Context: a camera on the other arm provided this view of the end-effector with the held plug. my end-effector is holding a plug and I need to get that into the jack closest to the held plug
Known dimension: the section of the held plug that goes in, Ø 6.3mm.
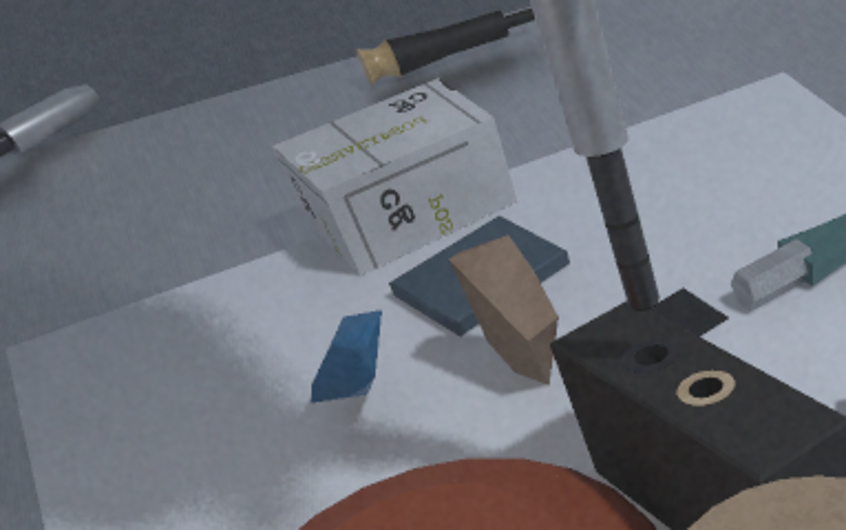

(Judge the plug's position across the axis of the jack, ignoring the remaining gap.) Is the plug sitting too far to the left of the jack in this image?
No

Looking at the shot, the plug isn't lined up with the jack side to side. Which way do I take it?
Left

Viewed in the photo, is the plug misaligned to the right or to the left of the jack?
Right
